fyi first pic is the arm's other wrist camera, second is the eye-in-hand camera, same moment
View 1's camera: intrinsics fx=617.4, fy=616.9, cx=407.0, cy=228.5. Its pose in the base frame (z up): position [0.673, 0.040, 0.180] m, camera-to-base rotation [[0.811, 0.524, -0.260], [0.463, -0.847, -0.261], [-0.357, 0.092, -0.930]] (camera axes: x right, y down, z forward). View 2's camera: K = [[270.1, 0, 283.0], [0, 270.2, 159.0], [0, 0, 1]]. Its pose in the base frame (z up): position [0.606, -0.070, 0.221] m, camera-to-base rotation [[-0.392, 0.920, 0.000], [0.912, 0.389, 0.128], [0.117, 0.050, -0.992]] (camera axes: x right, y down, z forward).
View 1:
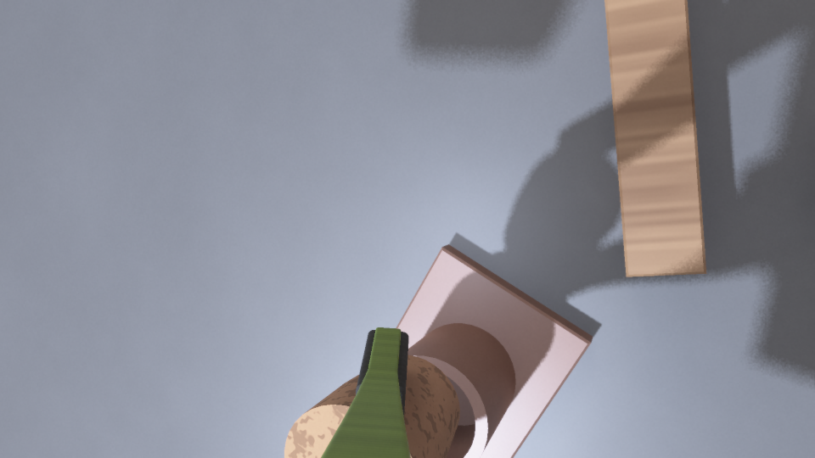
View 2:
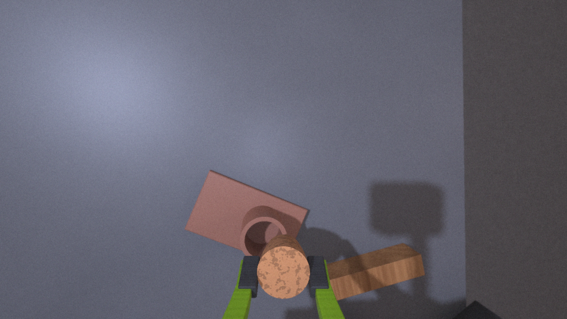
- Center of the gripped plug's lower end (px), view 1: (411, 402)
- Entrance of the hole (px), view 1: (424, 419)
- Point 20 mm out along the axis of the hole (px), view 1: (393, 454)
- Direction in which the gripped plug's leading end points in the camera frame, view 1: [0.39, -0.20, 0.90]
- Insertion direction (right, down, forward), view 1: [0.36, -0.09, 0.93]
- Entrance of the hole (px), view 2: (263, 240)
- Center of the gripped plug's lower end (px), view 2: (283, 251)
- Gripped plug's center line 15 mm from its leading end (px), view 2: (283, 261)
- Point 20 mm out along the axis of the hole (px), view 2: (265, 251)
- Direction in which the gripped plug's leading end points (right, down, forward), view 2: [0.00, -0.03, 1.00]
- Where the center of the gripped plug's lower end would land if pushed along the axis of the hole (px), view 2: (280, 242)
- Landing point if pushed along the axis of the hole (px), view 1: (436, 377)
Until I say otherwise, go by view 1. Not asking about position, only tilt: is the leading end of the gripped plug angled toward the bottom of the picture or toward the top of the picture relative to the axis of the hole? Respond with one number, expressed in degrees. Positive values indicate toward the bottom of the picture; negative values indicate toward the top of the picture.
-7
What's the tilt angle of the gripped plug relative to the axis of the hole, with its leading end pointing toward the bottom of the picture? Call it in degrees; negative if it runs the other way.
-7
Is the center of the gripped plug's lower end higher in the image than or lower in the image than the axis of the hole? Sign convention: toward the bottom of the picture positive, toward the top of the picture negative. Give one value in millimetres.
-11
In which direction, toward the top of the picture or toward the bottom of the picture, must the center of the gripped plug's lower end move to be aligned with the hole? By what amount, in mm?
11 mm down
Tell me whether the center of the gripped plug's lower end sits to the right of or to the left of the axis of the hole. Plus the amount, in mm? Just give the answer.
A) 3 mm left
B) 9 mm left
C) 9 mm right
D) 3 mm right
D
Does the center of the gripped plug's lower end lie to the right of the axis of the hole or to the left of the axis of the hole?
Right
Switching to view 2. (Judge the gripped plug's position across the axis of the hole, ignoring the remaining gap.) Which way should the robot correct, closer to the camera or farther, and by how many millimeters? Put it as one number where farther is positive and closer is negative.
-4 mm
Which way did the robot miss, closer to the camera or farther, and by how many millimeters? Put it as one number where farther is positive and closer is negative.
+4 mm
